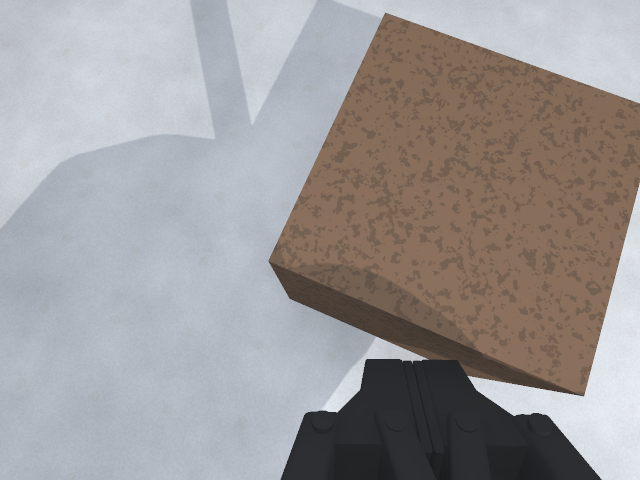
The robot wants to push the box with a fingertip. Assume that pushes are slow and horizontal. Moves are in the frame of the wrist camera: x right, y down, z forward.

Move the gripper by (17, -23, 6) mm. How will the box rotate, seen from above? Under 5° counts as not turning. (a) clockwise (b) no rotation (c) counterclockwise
c
